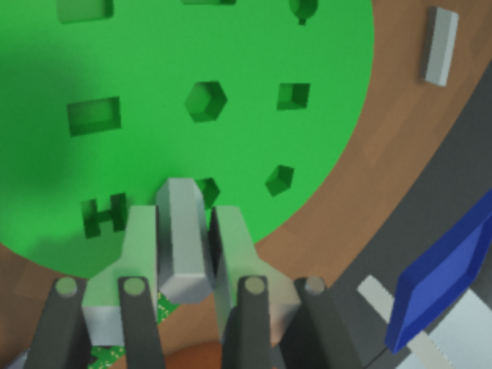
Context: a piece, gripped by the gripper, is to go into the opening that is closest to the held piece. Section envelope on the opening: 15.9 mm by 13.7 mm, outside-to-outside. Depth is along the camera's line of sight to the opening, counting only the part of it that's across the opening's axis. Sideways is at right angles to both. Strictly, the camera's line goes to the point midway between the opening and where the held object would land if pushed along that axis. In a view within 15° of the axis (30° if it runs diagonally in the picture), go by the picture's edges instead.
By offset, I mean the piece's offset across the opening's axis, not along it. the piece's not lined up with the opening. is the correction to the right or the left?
to the right

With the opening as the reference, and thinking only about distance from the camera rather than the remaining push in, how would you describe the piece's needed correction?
Further from the camera

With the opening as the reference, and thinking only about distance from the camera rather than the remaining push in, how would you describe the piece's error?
Closer to the camera than the target

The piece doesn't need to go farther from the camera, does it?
Yes, it does.

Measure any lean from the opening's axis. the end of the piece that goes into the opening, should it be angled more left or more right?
left

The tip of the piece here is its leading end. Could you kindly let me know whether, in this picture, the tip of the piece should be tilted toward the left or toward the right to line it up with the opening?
The tip should be tilted toward the left.

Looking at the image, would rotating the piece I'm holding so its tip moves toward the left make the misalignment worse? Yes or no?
No
